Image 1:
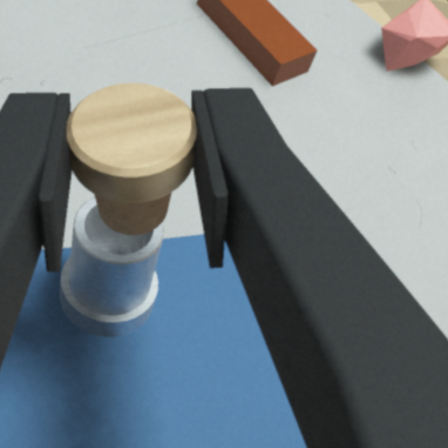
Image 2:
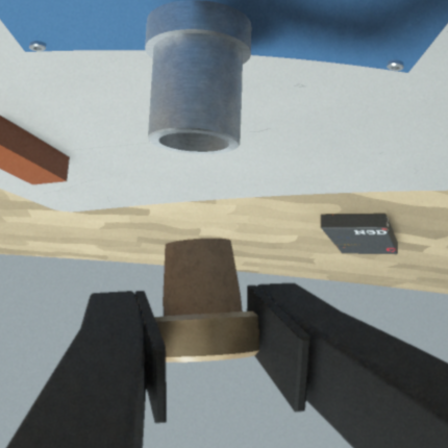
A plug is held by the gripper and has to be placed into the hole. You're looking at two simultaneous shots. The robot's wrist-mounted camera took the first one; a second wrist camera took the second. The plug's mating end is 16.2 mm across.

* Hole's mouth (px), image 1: (119, 226)
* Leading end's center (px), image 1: (133, 207)
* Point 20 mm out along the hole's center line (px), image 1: (128, 170)
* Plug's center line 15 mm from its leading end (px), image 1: (132, 156)
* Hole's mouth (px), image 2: (193, 142)
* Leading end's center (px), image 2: (198, 242)
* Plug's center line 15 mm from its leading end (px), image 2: (202, 315)
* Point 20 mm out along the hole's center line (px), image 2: (188, 225)
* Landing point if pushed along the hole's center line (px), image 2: (204, 124)
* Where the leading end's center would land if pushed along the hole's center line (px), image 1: (119, 278)
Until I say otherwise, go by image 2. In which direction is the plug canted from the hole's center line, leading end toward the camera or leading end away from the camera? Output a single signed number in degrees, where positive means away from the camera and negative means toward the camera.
1
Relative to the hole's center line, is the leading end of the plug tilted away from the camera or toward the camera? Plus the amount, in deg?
Away, 1°
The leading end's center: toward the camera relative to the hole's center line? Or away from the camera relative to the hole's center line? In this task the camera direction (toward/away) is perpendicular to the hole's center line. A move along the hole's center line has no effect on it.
Toward
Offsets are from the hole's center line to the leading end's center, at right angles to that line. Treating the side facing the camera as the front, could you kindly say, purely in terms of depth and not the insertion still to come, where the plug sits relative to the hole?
In front of it
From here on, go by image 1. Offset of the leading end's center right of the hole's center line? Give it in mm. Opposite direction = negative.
2.3
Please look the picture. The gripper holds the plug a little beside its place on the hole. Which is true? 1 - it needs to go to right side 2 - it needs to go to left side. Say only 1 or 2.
2
